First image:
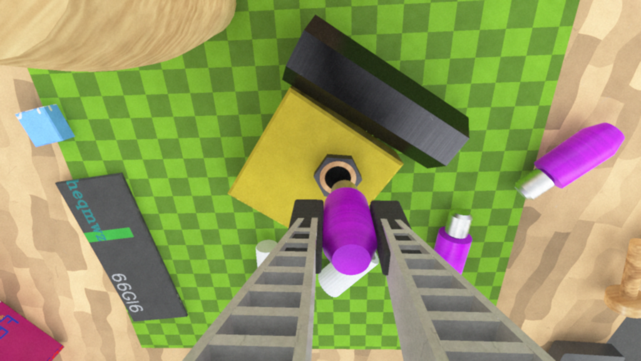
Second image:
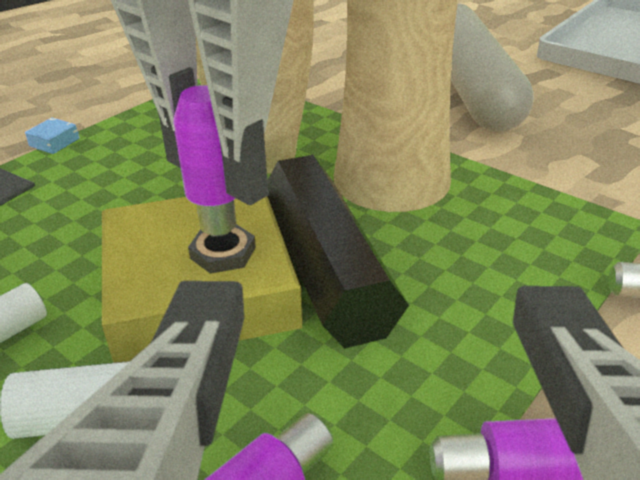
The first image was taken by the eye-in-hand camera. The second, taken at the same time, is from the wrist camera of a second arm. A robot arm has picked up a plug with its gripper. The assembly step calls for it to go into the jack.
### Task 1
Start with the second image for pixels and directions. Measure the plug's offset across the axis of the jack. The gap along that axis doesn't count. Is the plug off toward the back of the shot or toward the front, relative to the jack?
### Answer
Toward the front
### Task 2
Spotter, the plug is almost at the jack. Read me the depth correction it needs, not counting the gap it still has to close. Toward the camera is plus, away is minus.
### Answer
-3.4 mm
